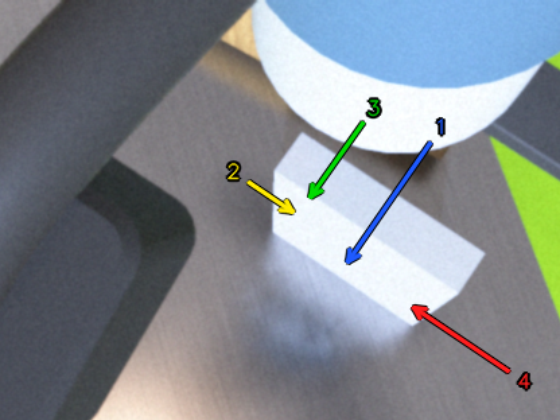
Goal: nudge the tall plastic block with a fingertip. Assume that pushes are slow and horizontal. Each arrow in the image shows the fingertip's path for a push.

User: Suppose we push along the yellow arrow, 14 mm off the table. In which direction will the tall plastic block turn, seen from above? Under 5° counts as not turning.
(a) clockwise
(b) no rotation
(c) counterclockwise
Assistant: b
